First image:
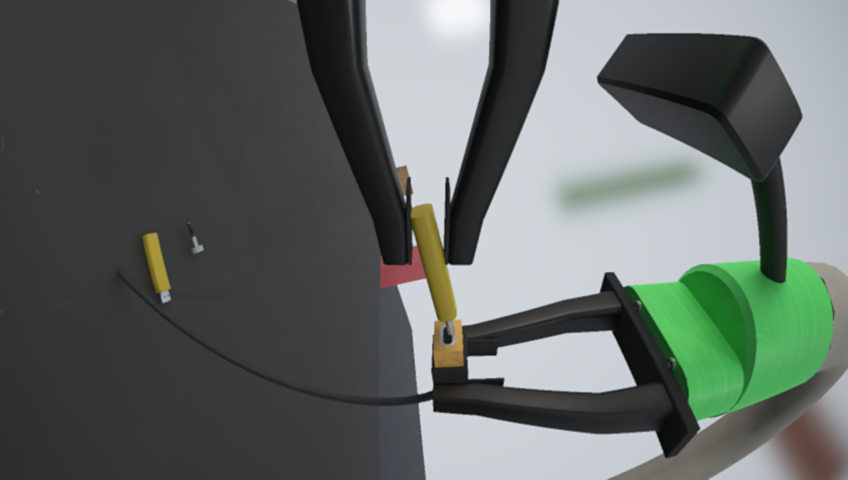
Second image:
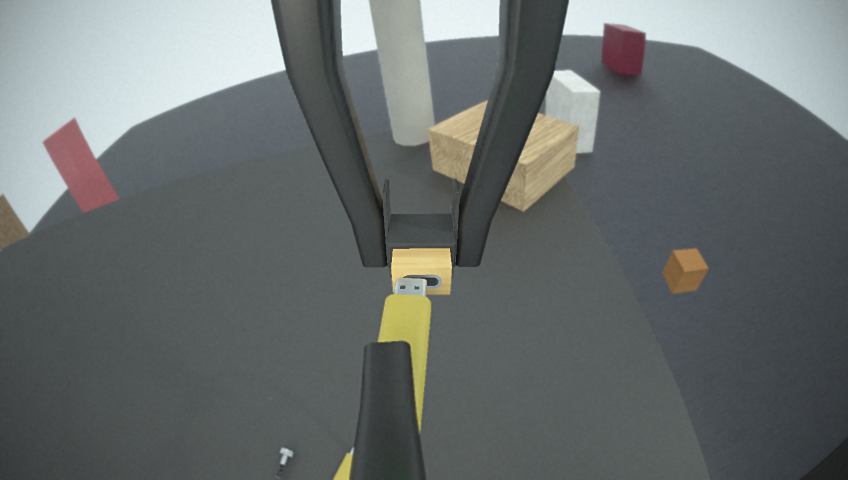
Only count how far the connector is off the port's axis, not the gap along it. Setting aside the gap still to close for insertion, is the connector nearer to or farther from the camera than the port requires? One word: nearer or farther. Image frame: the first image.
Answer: farther
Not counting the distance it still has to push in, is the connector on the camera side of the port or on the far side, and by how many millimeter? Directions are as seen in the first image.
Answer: On the far side, 2.6 mm.
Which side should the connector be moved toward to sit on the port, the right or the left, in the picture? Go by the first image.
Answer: left
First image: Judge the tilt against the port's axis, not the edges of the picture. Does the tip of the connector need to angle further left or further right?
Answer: Further left
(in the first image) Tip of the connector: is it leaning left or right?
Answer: Right.
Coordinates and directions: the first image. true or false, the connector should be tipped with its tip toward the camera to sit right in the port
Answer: false
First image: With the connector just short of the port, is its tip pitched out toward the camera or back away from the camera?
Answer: Out toward the camera
